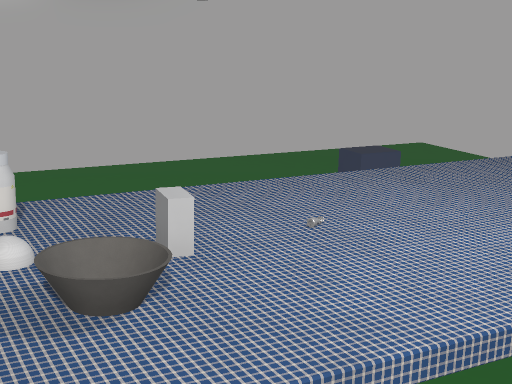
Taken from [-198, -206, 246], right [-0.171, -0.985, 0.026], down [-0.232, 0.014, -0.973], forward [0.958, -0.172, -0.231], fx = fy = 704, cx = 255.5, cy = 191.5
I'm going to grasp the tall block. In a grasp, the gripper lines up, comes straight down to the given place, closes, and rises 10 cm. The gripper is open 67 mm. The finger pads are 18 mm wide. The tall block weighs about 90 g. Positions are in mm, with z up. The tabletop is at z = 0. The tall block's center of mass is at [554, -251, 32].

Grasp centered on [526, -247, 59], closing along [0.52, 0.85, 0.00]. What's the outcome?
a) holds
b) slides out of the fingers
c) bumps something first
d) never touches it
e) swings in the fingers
b
